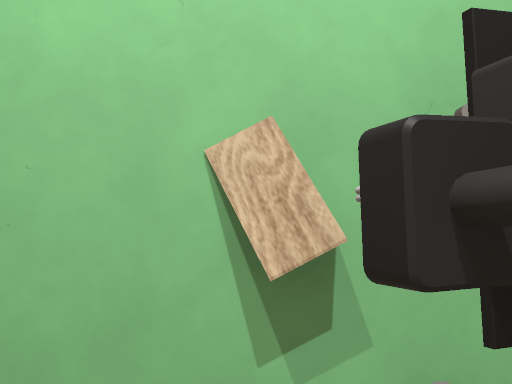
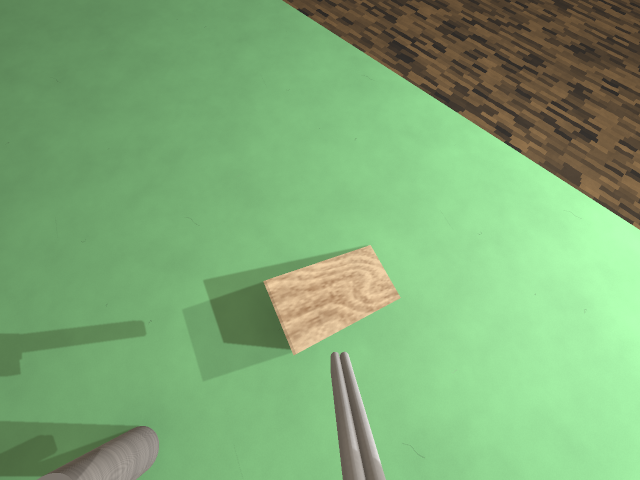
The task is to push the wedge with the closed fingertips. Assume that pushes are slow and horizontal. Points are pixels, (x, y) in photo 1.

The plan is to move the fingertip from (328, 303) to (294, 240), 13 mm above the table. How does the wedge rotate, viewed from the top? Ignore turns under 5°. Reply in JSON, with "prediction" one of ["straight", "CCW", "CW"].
{"prediction": "straight"}
